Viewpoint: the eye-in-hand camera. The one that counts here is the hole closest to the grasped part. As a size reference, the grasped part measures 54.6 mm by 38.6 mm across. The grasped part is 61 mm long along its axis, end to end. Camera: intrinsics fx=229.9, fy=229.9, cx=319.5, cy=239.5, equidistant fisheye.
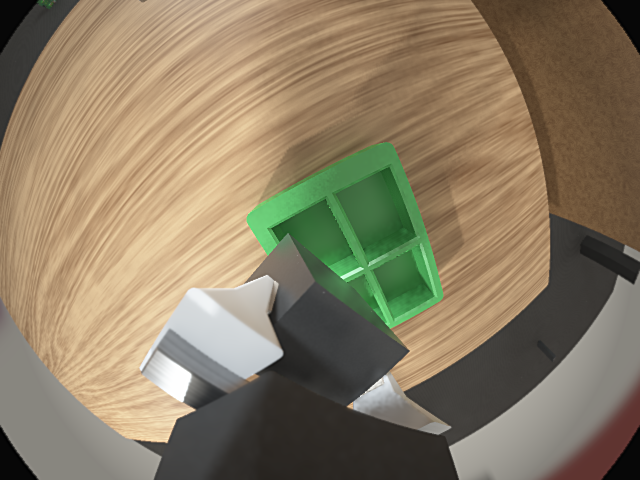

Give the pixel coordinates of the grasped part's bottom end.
(301, 288)

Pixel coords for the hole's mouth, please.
(317, 249)

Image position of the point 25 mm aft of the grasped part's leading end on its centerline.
(311, 310)

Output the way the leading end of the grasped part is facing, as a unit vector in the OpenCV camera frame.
[-0.25, -0.25, 0.94]

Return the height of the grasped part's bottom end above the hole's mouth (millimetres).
40.5

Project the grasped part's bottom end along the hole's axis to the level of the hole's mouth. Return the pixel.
(301, 259)

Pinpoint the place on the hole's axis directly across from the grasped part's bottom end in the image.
(322, 276)

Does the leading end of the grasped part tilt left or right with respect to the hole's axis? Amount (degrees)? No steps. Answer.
10.5 degrees left

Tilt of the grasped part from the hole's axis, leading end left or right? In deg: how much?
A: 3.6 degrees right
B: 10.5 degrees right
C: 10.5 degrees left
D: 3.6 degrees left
C

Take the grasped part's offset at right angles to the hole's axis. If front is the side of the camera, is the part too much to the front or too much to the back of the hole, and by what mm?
Too much to the back, 6.6 mm.

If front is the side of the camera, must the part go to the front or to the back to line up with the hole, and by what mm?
To the front, 6.6 mm.

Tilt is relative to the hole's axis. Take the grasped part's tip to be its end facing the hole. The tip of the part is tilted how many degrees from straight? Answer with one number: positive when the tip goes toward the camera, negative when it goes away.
-3.9°

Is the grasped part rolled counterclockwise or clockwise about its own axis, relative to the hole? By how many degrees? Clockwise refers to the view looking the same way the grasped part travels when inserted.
17.8 degrees counterclockwise

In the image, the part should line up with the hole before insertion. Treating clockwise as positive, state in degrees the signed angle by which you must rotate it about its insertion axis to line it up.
+17.8°

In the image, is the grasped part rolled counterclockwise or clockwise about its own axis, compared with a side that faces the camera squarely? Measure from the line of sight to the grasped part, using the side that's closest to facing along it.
counterclockwise
